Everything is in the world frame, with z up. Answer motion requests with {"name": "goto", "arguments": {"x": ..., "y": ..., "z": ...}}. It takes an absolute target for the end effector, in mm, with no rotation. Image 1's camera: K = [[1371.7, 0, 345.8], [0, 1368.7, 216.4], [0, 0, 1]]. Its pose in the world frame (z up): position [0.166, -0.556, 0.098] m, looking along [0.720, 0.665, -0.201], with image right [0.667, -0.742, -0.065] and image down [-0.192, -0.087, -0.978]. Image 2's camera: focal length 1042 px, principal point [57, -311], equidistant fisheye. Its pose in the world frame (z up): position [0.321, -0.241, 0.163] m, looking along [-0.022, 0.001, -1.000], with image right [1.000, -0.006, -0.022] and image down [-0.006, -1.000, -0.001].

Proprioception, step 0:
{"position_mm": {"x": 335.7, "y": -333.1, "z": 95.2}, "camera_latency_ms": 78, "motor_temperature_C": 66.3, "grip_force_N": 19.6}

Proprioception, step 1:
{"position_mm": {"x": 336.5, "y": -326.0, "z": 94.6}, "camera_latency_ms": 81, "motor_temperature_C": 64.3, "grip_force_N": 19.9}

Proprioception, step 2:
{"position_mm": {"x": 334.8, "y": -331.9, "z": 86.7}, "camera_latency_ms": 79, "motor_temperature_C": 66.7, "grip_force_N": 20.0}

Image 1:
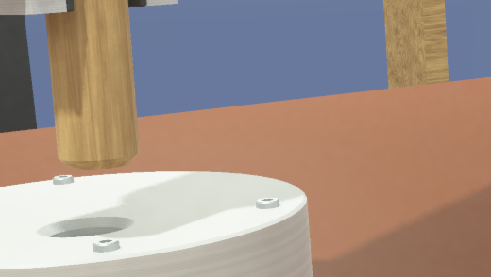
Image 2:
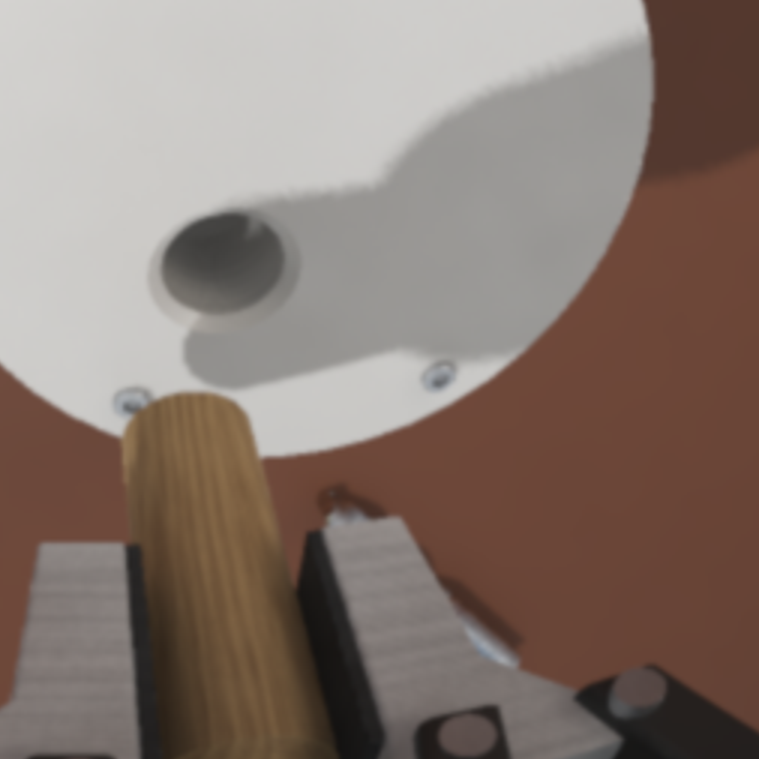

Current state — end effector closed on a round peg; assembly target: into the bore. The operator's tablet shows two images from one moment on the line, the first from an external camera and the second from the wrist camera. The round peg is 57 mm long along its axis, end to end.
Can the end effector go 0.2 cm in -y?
{"name": "goto", "arguments": {"x": 334.8, "y": -333.9, "z": 86.7}}

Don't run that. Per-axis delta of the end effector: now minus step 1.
{"x": -1.7, "y": -5.9, "z": -7.9}

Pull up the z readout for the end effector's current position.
86.7
